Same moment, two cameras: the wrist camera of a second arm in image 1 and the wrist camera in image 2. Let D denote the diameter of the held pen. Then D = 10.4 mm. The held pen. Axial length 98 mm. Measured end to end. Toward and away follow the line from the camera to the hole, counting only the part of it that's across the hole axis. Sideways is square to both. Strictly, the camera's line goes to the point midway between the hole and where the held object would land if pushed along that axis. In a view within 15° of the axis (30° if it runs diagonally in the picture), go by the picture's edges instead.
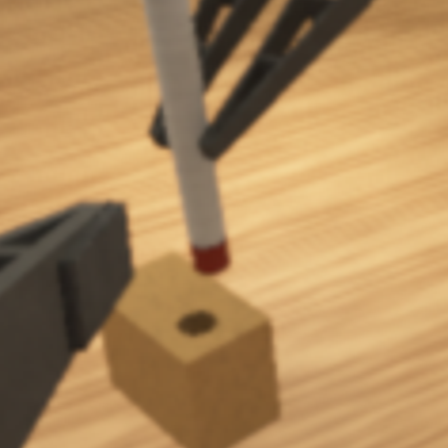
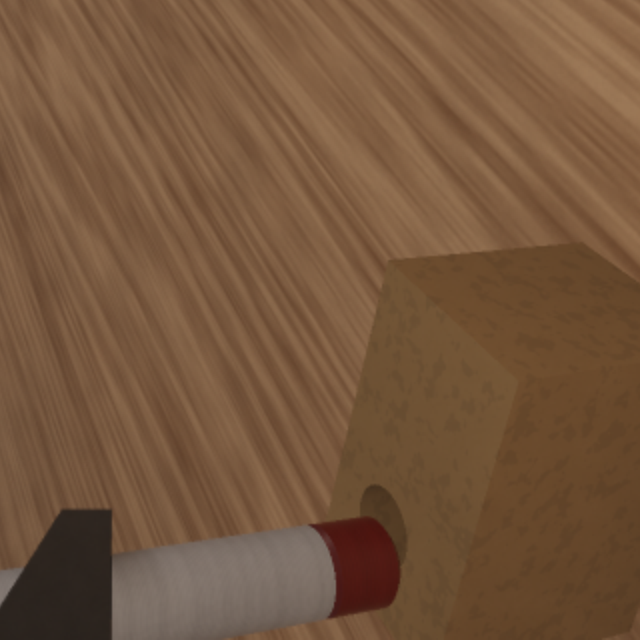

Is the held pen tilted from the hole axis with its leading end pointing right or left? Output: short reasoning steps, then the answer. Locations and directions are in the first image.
Leading end at (212, 267)
50 mm back along its center line: (182, 93)
If it were straight, that would be at (189, 95)
The difference has a component of 7.1 px left
At about 4.18 px/mm, that's 7.1 / 4.18 = 1.7 mm
Its back end leans asin(1.7 / 50) = 2° that way, so its leading end points right
So: right
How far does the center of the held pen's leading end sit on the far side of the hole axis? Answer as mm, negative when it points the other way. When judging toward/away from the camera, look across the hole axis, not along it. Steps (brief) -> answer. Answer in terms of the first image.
The first image: leading end at (212, 267), hole at (197, 323)
The second image: leading end at (380, 560), hole at (382, 527)
Let g be the gap along the axis, d the offset away from the first image's camera, and s the offset to the right in the first image
s ≈ 6.1 mm
In the first image it looks 14.1 mm out along the axis: 0.81 g + 0.58 d - 0.01 s = 14.1
In the second image it looks 1.3 mm out along the axis: 0.85 g - 0.52 d - 0.11 s = 1.3
Solving: g = 9.3 mm, d = 11.4 mm
So: +11.4
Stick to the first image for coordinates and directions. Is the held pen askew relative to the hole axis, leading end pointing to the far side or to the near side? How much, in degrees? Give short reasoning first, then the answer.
If it were straight, the held pen would be seen about 57° from end-on
It's seen about 59° from end-on
Its back end leans 59 - 57 = 2° to the far side, so its leading end points to the near side
So: near side, 2°
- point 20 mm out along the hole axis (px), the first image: (187, 259)
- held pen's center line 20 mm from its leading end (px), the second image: (236, 584)
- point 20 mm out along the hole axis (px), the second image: (253, 554)
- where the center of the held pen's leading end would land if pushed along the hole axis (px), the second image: (441, 547)
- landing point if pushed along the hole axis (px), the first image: (216, 295)
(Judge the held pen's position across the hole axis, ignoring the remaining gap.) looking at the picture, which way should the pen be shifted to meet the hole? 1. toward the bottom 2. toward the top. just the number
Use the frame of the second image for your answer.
2
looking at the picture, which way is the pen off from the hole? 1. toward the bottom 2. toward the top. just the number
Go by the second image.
1
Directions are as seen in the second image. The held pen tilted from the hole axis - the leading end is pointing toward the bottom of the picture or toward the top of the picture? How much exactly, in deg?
down, 2°
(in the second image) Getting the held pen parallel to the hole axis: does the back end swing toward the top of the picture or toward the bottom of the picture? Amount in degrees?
down, 2°
